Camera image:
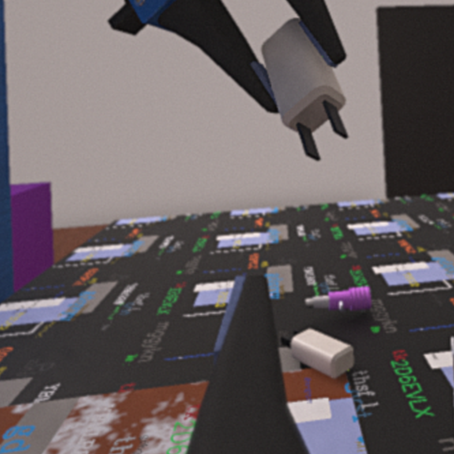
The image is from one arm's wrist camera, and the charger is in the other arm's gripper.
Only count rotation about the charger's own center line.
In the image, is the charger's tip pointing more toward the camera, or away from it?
toward
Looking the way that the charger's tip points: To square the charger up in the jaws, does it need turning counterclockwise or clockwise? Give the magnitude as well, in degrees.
counterclockwise, 4.3 degrees
